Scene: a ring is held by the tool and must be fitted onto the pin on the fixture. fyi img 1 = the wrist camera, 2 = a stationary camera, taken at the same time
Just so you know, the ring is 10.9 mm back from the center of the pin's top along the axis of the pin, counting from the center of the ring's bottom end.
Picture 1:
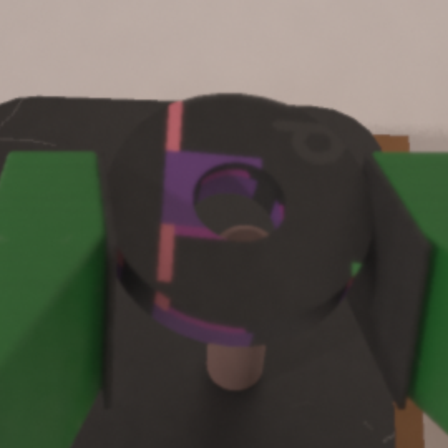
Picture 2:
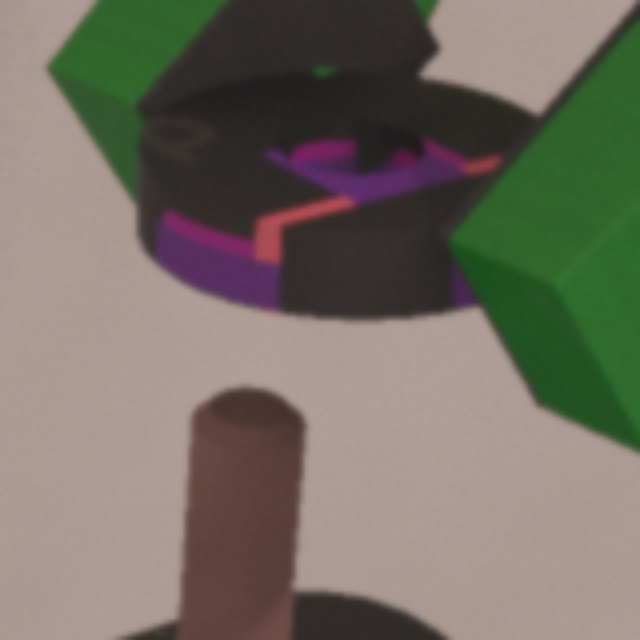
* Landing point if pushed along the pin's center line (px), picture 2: (334, 400)
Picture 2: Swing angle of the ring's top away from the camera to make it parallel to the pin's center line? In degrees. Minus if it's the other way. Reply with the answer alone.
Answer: -5
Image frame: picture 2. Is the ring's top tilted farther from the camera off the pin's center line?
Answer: Yes
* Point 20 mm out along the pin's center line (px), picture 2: (272, 98)
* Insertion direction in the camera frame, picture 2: [-0.03, 0.87, 0.50]
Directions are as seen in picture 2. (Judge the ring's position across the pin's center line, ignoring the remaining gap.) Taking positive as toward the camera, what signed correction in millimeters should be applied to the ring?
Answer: +1.5 mm
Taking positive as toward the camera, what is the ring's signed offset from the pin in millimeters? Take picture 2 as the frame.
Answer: -1.5 mm
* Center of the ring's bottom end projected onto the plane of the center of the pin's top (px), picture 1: (226, 287)
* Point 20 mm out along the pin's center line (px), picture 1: (256, 133)
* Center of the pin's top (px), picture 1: (245, 247)
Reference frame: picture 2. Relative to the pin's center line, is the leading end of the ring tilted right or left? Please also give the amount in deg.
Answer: Right, 3°
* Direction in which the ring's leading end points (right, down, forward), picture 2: [0.00, 0.91, 0.41]
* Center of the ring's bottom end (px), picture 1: (230, 230)
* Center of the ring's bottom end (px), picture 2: (348, 236)
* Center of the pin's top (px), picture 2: (250, 407)
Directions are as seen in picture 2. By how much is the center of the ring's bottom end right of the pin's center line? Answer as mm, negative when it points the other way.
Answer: 4.9
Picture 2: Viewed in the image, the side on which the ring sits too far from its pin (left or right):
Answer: Right
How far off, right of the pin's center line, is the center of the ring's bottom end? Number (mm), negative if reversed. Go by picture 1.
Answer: -1.6
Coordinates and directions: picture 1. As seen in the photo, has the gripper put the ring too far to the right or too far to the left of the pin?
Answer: It has put it too far to the left.
